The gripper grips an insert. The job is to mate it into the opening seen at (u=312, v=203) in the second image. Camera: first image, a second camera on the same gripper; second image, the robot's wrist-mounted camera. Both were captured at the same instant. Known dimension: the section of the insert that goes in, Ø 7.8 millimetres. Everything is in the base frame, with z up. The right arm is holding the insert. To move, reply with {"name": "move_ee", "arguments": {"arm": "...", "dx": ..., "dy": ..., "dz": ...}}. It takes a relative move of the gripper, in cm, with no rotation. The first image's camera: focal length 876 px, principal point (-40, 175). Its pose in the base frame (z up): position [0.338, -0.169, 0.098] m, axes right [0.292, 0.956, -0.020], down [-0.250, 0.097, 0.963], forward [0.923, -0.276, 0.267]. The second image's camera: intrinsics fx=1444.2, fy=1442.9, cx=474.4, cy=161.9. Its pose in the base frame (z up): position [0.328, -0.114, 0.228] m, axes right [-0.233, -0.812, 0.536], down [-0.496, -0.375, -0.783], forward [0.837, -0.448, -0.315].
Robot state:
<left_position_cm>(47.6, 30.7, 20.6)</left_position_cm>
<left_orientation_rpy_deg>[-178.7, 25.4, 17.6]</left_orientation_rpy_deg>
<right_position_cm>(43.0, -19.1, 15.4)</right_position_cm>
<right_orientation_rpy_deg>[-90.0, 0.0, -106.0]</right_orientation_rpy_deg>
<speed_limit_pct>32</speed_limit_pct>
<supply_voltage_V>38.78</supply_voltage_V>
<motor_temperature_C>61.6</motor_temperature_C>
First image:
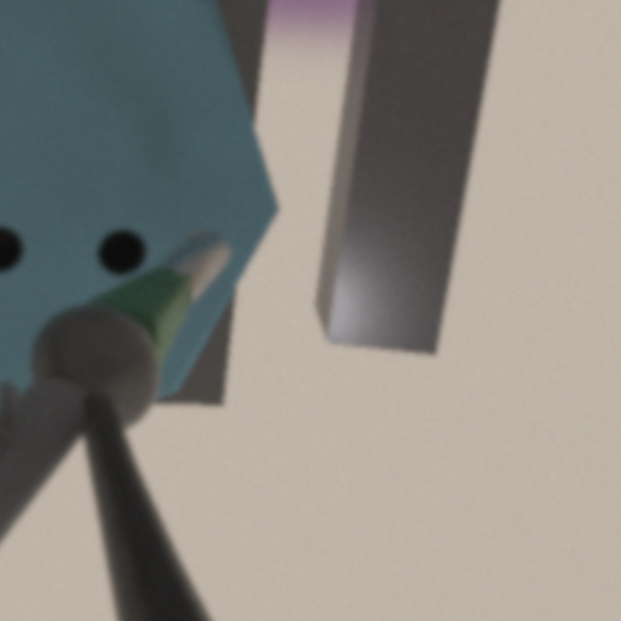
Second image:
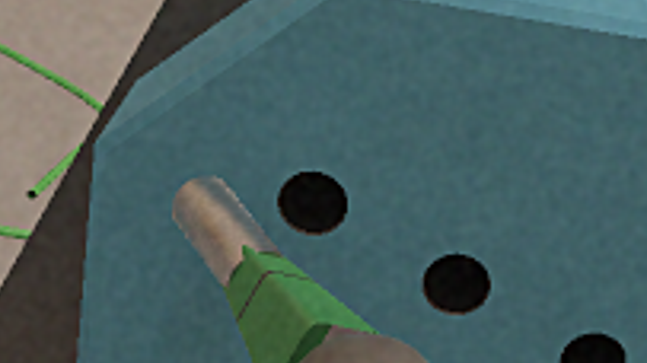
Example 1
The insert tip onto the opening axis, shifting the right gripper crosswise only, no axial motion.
{"name": "move_ee", "arguments": {"arm": "right", "dx": -0.4, "dy": -1.3, "dz": 0.4}}
